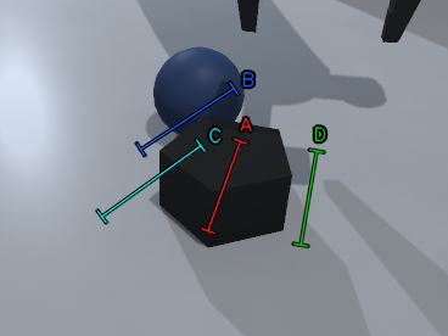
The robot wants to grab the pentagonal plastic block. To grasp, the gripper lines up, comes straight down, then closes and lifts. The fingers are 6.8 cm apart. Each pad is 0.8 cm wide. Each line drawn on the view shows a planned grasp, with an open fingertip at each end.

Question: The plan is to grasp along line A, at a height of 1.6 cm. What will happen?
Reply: It's held firmly, and lifts cleanly.
